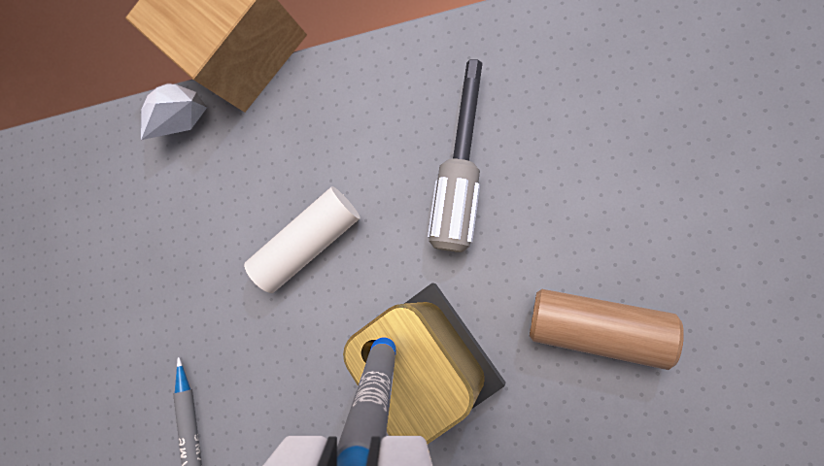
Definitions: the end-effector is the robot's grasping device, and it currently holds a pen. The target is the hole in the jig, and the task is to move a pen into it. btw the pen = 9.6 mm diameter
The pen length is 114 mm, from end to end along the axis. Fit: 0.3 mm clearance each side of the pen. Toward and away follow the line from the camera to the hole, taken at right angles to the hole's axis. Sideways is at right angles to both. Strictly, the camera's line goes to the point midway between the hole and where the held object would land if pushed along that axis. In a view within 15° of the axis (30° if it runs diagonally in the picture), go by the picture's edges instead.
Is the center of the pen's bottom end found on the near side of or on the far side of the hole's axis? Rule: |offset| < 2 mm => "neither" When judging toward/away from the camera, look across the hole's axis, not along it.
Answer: Near side
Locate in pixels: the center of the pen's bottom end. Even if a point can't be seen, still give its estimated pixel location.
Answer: x=383, y=349
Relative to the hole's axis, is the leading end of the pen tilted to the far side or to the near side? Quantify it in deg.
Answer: Far side, 10°
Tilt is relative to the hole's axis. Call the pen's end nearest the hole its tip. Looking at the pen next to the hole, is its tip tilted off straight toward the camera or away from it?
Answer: Its tip is tilted off away from the camera.
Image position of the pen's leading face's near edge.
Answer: x=392, y=345
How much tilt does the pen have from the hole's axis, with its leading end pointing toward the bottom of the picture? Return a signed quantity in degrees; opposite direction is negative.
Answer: -11
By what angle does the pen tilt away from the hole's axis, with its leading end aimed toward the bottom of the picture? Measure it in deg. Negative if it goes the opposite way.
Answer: -11
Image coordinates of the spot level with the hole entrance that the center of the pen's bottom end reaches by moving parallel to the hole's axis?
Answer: x=385, y=348
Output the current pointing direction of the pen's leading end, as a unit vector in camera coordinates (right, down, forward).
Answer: [0.00, 0.00, 1.00]
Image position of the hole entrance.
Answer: x=373, y=353
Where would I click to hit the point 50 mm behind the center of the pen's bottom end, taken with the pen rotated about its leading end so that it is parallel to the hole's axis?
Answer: x=334, y=368
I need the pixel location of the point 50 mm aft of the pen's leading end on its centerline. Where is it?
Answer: x=374, y=390
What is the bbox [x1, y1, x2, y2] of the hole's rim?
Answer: [361, 339, 386, 366]
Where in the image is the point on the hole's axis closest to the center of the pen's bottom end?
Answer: x=371, y=353
